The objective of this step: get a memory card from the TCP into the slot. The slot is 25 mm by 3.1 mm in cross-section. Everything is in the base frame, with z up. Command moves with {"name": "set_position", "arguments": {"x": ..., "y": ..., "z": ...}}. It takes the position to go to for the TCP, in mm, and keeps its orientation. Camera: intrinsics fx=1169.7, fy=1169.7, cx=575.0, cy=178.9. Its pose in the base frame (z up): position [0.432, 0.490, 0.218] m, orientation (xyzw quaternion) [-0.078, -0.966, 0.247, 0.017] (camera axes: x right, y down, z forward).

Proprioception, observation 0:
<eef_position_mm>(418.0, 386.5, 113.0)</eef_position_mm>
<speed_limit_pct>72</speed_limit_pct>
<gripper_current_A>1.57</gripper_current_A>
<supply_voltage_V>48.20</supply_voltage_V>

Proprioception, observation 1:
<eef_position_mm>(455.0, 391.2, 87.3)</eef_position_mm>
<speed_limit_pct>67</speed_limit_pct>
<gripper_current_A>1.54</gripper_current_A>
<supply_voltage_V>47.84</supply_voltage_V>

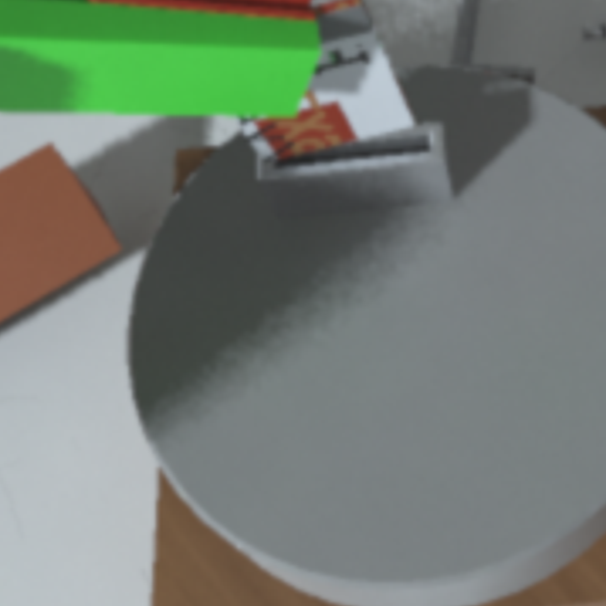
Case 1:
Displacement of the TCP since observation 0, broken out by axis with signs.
(37.0, 4.7, -25.7)
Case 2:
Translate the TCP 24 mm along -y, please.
{"name": "set_position", "arguments": {"x": 455.0, "y": 367.2, "z": 87.3}}
